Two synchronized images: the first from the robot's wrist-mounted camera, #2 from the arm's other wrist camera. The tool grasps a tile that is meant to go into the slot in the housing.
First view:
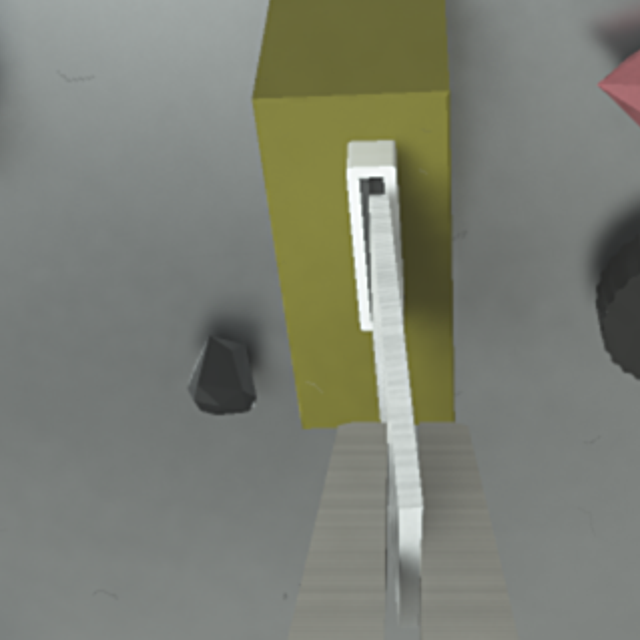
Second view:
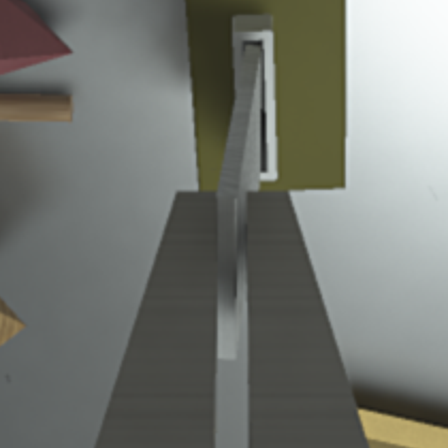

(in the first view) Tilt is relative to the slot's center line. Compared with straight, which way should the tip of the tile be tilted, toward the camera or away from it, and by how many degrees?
Away from the camera, 5°

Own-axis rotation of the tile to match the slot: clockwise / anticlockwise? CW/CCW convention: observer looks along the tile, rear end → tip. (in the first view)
anticlockwise

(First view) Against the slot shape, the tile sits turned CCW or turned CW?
CW

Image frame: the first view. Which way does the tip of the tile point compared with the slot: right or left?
Left

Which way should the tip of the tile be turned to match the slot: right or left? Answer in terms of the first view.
Right

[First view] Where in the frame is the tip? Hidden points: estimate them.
(379, 263)

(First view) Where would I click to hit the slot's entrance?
(376, 253)

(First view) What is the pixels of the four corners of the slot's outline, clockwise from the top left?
(358, 177), (384, 176), (393, 321), (370, 322)

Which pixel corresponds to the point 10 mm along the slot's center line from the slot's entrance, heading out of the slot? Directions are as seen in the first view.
(376, 289)

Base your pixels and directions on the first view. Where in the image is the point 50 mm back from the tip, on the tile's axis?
(402, 496)

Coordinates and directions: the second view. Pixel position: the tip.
(253, 114)

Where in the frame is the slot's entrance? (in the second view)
(255, 109)

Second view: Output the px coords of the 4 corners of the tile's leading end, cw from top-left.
(246, 44), (261, 45), (259, 179), (244, 179)

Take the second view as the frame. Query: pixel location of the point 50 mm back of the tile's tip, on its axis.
(233, 239)

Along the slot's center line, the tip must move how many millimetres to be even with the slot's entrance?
2.5 mm

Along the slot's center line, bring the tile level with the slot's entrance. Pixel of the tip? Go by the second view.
(252, 107)

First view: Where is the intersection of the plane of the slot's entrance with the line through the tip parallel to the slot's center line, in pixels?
(380, 254)

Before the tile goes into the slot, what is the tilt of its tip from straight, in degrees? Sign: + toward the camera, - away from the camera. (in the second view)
-5°

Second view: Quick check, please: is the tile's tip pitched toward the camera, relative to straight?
No

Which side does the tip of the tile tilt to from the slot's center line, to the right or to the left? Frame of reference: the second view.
right
